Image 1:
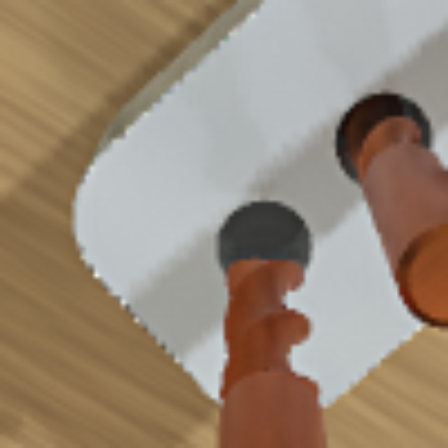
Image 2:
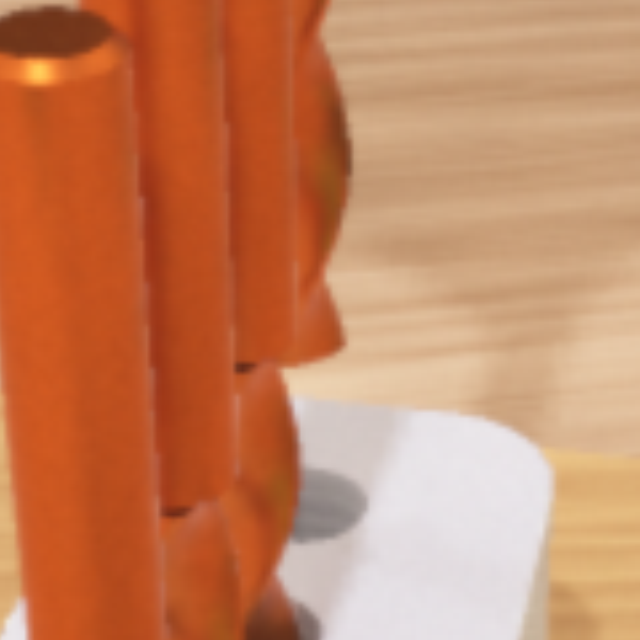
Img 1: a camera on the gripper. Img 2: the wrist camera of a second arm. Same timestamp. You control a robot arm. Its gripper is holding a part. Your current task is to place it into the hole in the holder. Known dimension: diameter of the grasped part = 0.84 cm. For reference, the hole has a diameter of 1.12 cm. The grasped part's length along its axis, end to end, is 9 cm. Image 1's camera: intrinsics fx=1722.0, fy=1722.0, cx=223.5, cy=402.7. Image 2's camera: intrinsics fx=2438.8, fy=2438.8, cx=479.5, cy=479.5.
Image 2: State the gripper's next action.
It's lined up and straight, so guide it straight in.
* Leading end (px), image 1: (265, 276)
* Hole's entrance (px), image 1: (264, 247)
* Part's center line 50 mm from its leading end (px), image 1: (271, 420)
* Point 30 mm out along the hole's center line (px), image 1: (268, 312)
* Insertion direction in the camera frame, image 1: [0.01, -0.30, 0.95]
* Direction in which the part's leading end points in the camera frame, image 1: [0.01, -0.30, 0.95]
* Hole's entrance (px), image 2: (302, 504)
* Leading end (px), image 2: (301, 352)
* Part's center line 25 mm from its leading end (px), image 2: (296, 71)
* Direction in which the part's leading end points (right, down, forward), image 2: [-0.03, 0.83, 0.56]
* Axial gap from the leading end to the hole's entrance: 15.2 mm
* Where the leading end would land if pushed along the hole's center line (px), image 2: (304, 505)
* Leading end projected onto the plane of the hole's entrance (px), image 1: (264, 246)

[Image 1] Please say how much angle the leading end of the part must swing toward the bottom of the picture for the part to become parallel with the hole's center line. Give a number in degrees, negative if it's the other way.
0
